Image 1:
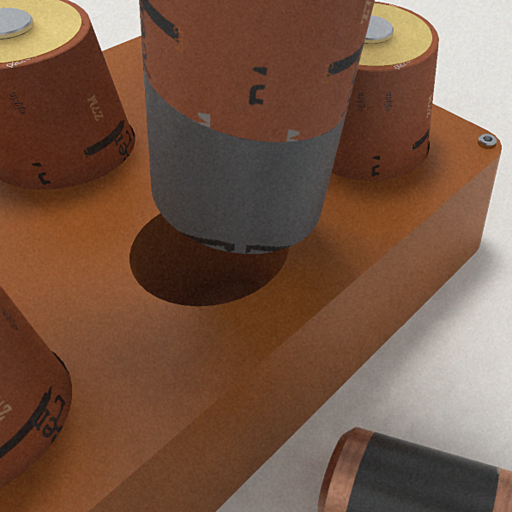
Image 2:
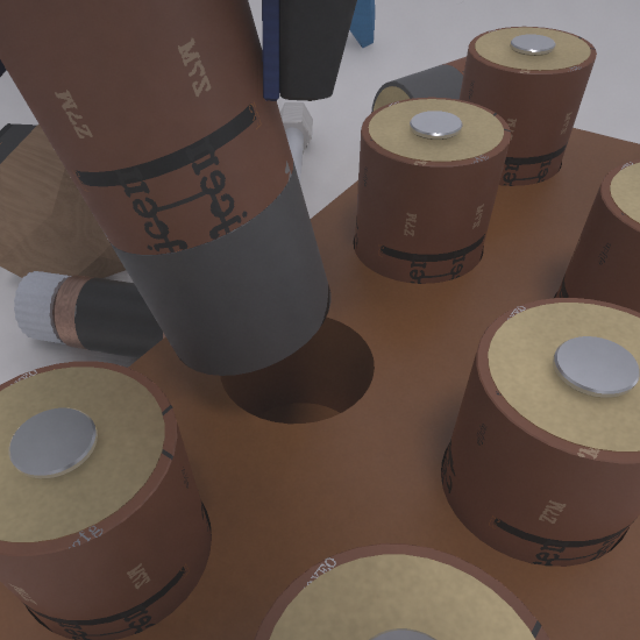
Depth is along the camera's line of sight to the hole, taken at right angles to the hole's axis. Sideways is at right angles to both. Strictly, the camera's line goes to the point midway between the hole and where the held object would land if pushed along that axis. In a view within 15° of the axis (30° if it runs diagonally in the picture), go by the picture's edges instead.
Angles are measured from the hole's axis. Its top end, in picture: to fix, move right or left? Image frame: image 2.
right
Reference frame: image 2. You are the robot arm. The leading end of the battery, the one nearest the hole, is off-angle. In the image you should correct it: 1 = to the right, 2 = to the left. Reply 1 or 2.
2
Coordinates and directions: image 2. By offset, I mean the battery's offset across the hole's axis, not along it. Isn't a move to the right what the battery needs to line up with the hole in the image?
Yes
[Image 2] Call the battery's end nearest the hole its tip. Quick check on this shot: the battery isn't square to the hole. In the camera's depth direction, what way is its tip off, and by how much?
Toward the camera, 2°
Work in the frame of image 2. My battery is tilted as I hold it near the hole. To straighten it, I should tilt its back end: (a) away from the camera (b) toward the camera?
b
